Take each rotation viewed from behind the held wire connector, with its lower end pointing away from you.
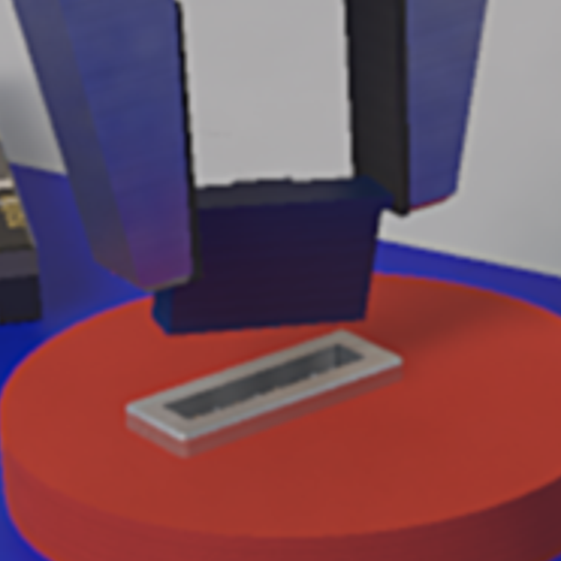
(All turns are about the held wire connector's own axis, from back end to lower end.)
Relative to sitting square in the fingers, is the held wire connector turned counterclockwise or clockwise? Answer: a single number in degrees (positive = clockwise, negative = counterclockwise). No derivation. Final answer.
9
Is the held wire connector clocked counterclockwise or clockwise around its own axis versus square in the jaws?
clockwise
